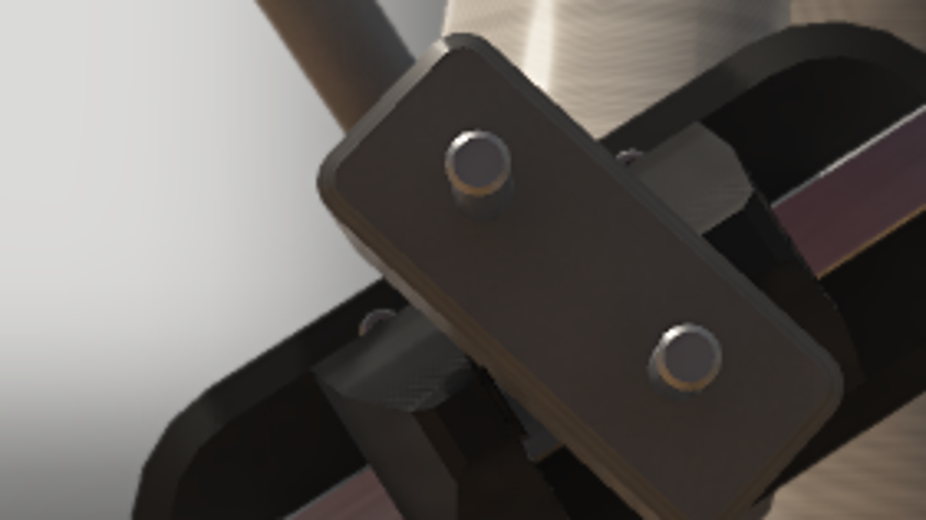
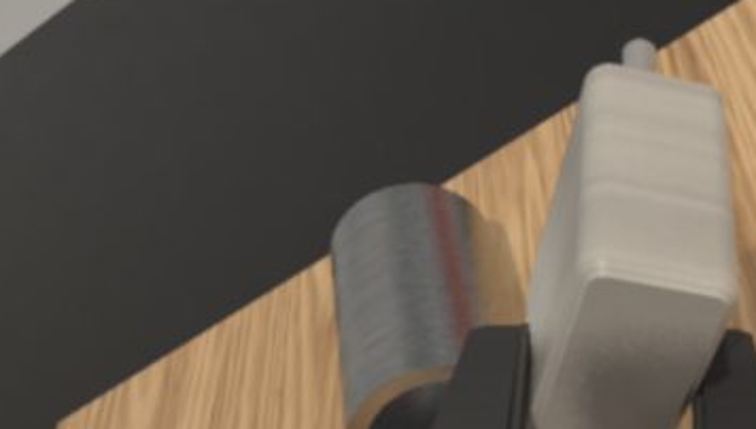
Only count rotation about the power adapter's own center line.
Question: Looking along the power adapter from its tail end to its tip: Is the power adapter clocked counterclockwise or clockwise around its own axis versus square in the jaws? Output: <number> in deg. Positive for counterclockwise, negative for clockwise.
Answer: -15
